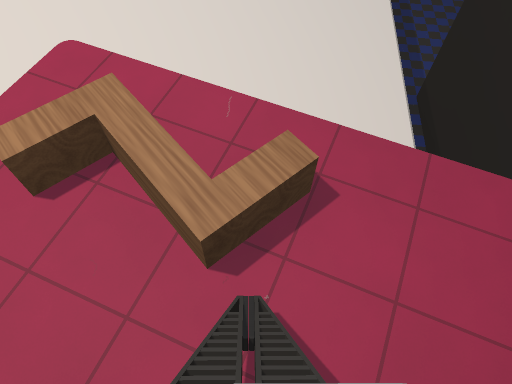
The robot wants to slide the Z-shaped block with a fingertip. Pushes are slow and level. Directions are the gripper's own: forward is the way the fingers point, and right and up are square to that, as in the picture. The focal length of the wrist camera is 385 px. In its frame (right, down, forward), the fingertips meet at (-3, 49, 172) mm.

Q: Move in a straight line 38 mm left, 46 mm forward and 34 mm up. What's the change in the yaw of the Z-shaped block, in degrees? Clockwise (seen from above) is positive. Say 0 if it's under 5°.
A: 0
